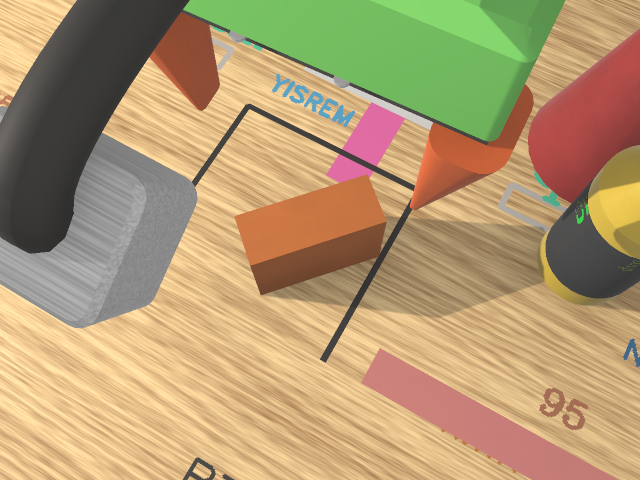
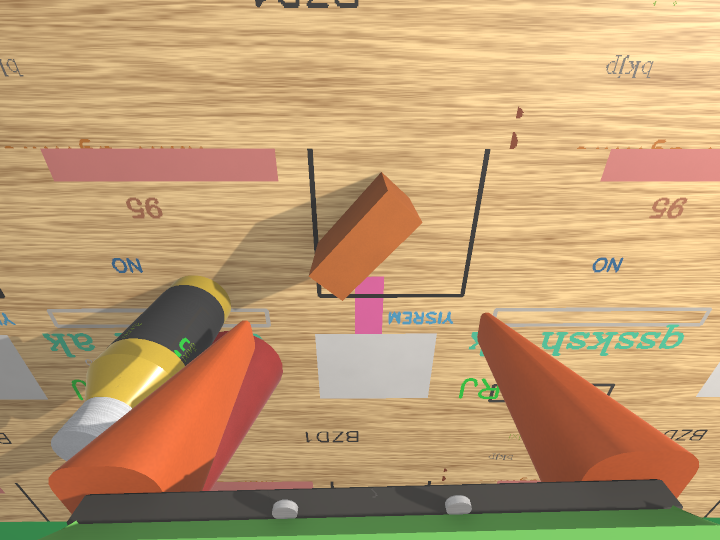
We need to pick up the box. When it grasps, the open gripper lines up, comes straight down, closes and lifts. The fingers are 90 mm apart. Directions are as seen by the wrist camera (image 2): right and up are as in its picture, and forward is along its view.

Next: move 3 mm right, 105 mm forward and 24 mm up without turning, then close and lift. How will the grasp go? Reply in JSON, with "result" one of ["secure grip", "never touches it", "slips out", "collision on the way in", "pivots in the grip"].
{"result": "slips out"}

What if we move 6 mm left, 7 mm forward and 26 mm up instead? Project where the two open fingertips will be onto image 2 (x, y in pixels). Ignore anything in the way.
(243, 269) and (457, 262)

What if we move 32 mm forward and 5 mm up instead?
(273, 311) and (455, 305)
